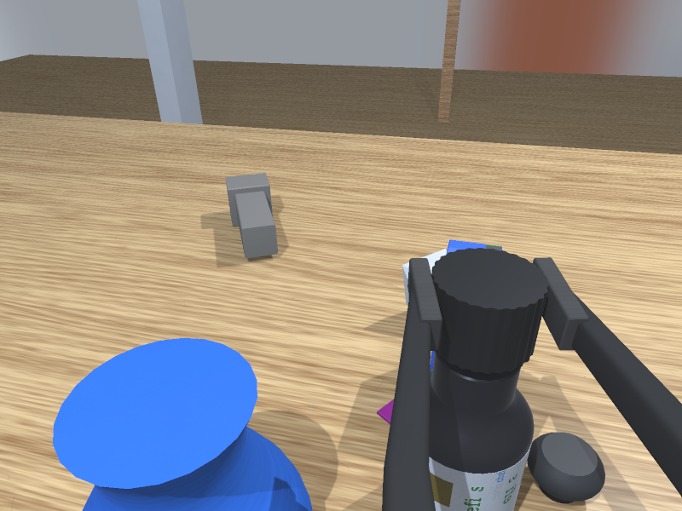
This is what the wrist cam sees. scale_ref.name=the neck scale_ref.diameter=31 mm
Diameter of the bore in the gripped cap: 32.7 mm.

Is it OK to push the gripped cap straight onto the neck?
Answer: Yes. It's lined up and straight, so push it straight on.

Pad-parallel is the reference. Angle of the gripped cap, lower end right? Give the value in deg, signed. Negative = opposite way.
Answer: 0
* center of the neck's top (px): [478, 350]
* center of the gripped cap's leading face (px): [479, 336]
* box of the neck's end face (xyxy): [437, 325, 520, 380]
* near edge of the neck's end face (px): [473, 378]
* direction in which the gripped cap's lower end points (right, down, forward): [0.01, 0.86, 0.52]
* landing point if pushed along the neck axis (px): [476, 350]
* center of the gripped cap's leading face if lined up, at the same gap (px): [480, 336]
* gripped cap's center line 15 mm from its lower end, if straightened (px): [484, 303]
